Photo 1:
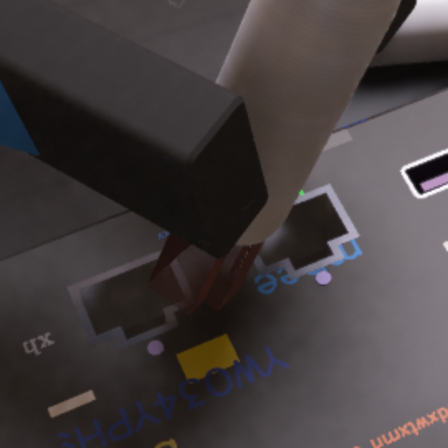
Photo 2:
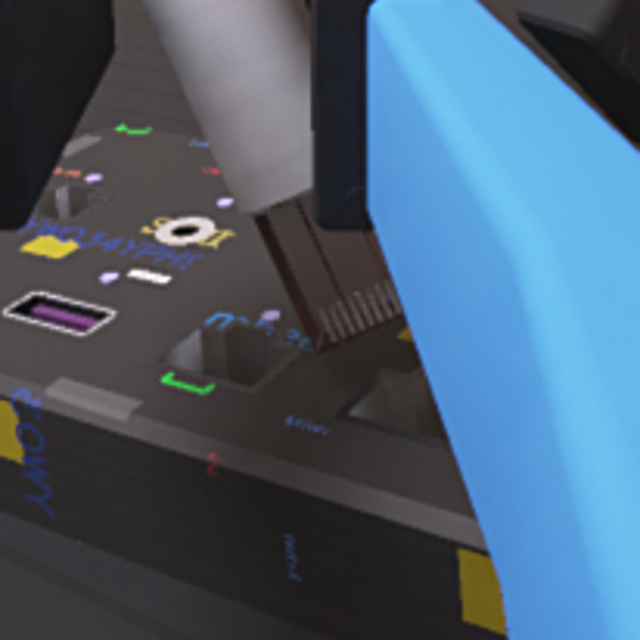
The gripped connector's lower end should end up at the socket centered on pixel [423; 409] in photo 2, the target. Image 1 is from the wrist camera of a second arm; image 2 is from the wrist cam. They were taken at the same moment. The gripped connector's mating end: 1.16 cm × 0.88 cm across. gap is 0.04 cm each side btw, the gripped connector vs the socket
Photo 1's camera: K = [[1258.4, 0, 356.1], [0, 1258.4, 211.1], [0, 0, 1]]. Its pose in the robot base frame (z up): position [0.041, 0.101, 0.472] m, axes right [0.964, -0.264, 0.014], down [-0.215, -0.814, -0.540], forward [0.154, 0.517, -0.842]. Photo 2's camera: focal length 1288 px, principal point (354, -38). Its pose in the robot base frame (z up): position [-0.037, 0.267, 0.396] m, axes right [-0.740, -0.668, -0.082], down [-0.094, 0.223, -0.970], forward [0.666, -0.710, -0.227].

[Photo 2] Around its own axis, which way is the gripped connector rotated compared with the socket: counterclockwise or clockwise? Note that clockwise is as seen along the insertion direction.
Counterclockwise
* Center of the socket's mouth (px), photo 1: (131, 295)
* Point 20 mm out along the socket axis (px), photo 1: (108, 213)
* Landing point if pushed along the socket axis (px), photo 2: (375, 371)
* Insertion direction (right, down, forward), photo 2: [0.08, 0.97, 0.23]
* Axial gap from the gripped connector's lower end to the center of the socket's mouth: 5.5 mm

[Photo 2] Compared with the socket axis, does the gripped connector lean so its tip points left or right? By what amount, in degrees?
20° right

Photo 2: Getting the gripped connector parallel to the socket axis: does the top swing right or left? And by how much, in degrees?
20° right
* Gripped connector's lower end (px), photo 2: (371, 321)

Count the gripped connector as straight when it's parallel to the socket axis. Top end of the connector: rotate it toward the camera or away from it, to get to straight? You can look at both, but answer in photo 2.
Toward

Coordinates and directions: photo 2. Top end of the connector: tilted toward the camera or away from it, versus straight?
Away

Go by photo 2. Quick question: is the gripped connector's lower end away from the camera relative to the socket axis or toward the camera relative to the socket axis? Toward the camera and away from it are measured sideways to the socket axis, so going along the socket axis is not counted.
Away

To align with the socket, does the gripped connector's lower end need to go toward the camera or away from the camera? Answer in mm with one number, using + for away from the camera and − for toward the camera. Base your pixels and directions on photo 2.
-7.5
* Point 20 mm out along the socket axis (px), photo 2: (407, 215)
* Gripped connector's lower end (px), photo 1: (193, 276)

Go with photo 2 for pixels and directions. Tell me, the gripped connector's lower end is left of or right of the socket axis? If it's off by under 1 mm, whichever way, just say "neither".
Left

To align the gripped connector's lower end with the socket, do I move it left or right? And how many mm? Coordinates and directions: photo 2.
4.3 mm right
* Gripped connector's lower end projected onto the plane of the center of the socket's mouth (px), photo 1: (197, 297)
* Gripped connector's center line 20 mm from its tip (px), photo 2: (287, 139)
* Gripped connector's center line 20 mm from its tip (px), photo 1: (243, 173)
